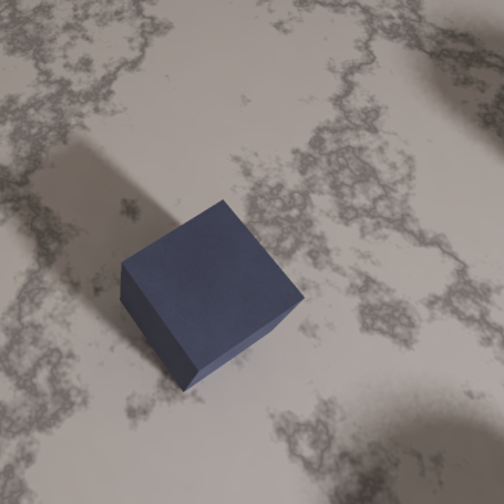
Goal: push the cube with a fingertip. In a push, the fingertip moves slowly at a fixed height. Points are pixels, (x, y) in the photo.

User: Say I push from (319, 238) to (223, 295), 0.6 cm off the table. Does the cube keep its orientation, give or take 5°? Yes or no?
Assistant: Yes
